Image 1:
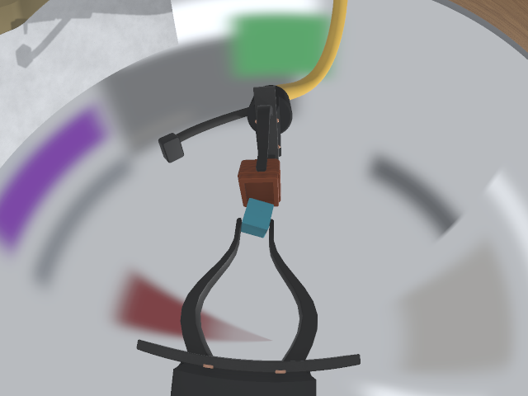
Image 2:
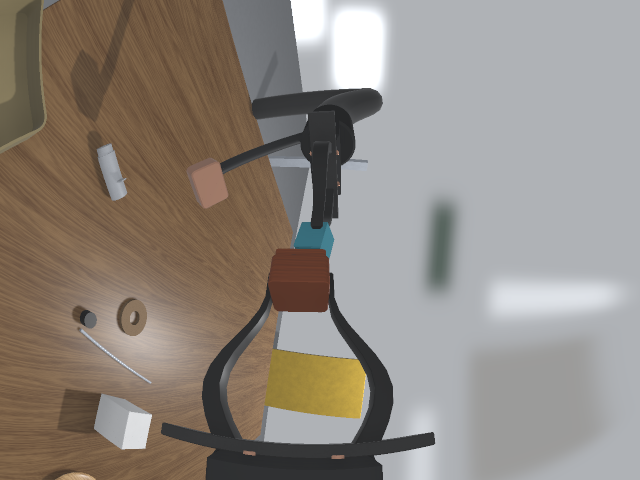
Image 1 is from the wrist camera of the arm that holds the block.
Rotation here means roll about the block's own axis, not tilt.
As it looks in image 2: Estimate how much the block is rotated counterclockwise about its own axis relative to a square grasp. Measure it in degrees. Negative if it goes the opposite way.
10
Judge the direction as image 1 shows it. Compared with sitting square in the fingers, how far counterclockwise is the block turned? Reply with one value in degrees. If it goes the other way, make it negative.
-10
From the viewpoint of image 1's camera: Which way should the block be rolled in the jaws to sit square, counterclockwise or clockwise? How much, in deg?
10 degrees counterclockwise
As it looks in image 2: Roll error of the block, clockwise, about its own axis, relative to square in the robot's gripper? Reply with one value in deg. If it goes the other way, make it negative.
-10
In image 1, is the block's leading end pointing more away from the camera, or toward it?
away
